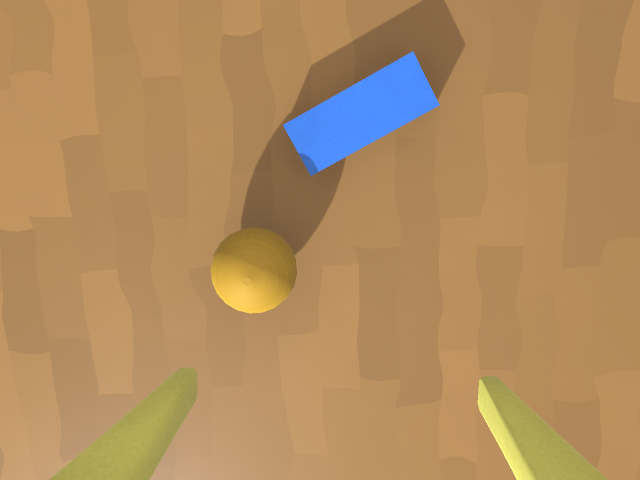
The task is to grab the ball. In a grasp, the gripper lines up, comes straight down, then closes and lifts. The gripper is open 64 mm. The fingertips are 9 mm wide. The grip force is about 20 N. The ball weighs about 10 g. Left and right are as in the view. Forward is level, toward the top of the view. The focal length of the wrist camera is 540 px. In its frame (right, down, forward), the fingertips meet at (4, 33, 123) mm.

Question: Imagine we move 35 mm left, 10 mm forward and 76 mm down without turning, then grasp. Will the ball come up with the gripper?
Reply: Yes
